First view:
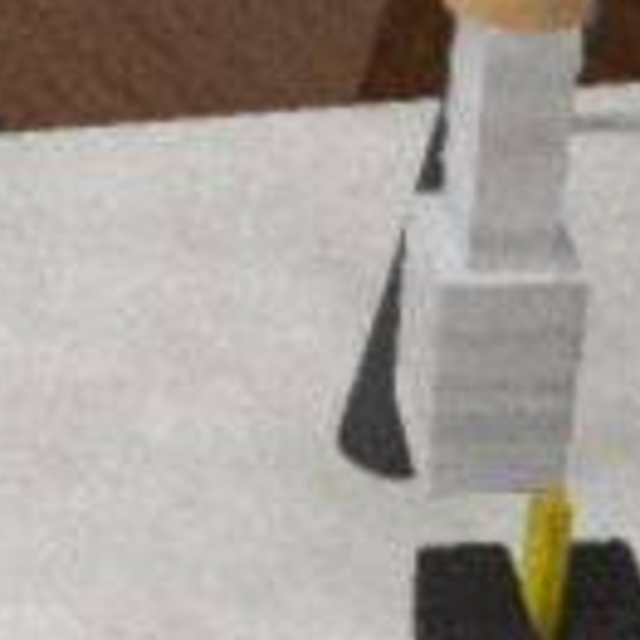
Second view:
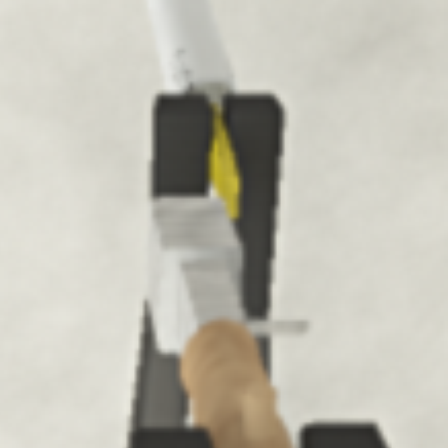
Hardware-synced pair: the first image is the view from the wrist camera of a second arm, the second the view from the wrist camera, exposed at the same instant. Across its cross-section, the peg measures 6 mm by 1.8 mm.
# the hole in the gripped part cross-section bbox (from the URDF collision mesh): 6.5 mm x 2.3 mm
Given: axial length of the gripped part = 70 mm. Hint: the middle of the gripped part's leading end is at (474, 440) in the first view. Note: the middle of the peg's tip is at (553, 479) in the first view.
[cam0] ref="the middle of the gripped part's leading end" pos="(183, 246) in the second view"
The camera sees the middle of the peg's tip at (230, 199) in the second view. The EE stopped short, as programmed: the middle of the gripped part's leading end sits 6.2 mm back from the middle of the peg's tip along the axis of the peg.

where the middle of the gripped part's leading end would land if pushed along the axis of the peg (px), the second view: (178, 221)
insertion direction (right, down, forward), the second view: [0.02, -0.57, 0.82]
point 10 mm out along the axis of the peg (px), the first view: (569, 362)
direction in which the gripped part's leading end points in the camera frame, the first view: [0.01, 0.84, 0.54]
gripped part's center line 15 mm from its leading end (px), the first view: (495, 232)
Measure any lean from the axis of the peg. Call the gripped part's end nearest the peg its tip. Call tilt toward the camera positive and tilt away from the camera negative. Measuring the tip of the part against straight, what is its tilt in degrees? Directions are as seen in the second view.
-5.1°
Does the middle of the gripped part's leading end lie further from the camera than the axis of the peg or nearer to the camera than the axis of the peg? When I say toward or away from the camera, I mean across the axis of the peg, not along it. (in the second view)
further
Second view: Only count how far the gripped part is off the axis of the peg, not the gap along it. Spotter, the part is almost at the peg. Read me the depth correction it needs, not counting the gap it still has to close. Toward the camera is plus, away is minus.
+1.3 mm
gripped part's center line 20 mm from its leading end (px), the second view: (206, 321)
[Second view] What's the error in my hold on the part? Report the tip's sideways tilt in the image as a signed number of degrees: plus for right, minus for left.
-2.9°
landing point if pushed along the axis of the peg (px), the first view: (468, 511)
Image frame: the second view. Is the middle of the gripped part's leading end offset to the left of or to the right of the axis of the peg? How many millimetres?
7.0 mm left
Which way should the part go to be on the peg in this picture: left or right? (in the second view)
right
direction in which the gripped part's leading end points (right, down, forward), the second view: [-0.01, -0.49, 0.87]
